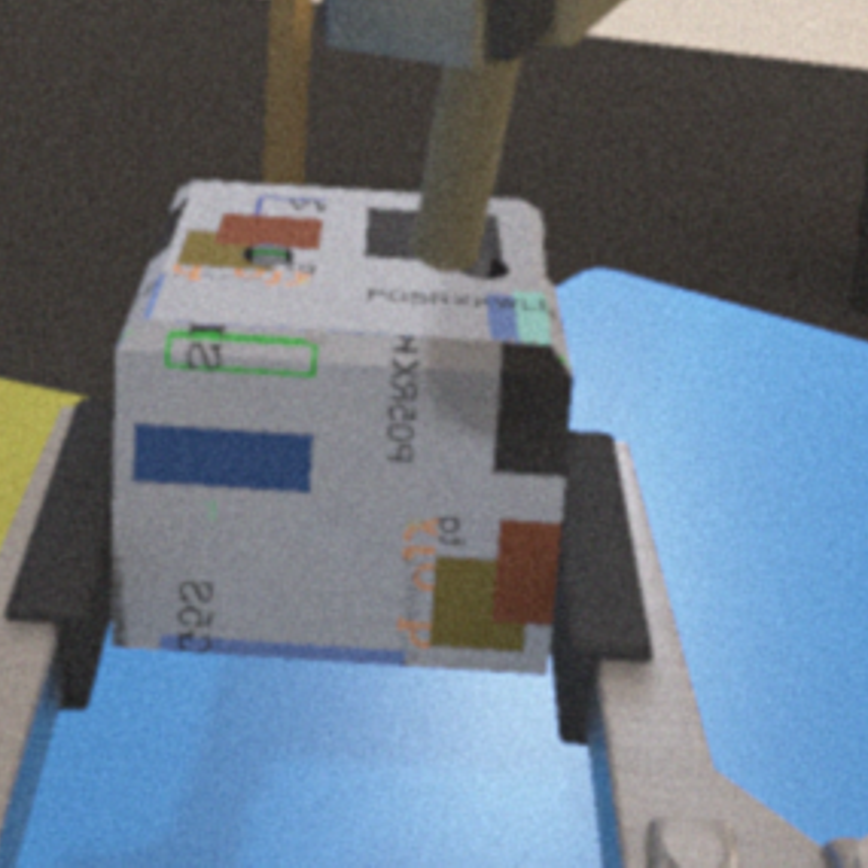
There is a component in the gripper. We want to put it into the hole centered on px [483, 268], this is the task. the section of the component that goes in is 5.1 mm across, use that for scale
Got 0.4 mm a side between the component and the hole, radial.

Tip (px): (443, 255)
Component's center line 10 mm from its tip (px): (464, 150)
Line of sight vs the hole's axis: 65.9°
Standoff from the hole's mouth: 22.3 mm
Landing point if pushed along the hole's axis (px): (425, 521)
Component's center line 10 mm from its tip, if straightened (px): (452, 129)
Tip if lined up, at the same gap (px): (498, 71)
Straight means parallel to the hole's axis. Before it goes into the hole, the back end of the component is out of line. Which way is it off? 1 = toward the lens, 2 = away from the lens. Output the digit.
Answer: 1
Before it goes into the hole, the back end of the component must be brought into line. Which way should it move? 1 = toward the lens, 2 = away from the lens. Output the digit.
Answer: 2
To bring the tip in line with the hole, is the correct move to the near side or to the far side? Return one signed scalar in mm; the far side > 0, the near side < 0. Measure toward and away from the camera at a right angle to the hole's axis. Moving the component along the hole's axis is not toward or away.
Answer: 48.3
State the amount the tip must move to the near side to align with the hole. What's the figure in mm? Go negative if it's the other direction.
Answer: -48.3
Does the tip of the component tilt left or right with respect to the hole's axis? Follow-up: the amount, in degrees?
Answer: Left, 5.8°
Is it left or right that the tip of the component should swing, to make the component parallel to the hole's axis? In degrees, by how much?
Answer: Right, 5.8°
